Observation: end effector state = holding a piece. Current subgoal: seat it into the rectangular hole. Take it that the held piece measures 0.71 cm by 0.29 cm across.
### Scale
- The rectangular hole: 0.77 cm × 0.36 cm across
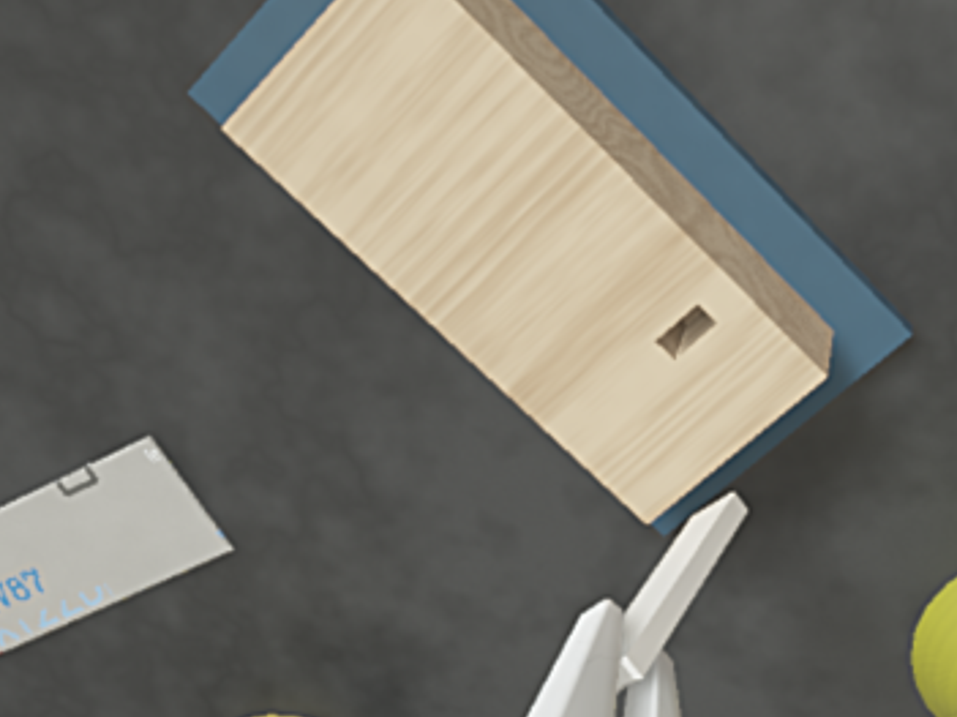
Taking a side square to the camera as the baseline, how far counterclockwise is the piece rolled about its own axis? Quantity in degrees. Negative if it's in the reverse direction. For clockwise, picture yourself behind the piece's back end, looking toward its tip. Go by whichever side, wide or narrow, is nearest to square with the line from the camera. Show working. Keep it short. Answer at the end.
Across its tip, its midline runs from (716, 506) to (725, 518)
Square to the camera, that would run from (714, 507) to (727, 516)
So it's rolled about 23° clockwise
Answer: -23
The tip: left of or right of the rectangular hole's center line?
right
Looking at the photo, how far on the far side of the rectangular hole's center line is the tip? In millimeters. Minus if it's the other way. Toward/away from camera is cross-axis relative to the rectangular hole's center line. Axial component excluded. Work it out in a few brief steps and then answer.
Tip at (721, 512), rectangular hole at (686, 332)
Gap along the axis ≈ 5.4 mm
Pushed straight in, it lands at (725, 492)
Its miss has a component of 143.2 px away from the camera
Scale that way ≈ 6.97 px/mm
Offset = 143.2 / 6.97 = 20.5 mm
Answer: +20.5
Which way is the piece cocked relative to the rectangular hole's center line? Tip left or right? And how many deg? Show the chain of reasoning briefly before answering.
Tip at (721, 512)
30 mm back along its center line: (644, 627)
If it were straight, that would be at (690, 642)
The difference has a component of 48.4 px left
At about 8.95 px/mm, that's 48.4 / 8.95 = 5.4 mm
Its back end leans asin(5.4 / 30) = 10° that way, so its tip points right
Answer: 10 deg right
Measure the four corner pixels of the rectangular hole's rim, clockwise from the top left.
(654, 341), (697, 303), (717, 323), (674, 360)
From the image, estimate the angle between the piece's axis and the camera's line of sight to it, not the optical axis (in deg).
31
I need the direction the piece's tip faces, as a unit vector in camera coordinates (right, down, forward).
[0.26, -0.41, 0.88]
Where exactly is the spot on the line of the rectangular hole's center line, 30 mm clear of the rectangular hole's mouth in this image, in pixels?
(649, 439)
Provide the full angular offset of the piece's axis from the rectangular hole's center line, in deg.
10
